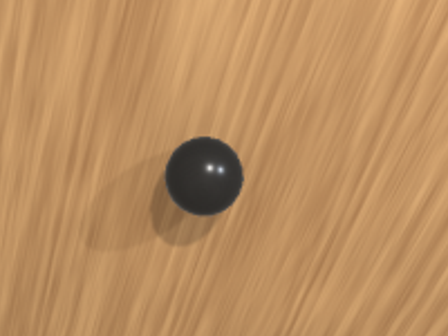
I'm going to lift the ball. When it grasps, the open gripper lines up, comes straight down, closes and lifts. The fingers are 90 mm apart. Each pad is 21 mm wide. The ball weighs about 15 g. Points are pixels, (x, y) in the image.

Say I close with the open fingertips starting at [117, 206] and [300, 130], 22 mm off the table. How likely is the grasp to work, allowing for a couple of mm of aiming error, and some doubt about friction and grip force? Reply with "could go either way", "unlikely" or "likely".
likely
